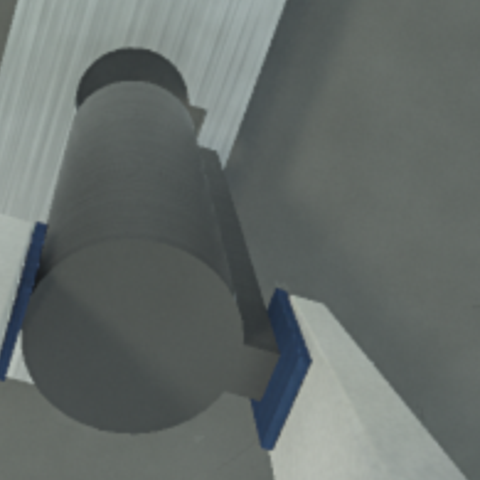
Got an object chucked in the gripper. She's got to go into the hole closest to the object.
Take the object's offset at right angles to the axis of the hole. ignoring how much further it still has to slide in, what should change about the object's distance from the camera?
make it closer
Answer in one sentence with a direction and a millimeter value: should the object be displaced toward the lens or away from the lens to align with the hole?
It should be displaced 1.3 mm toward the lens.
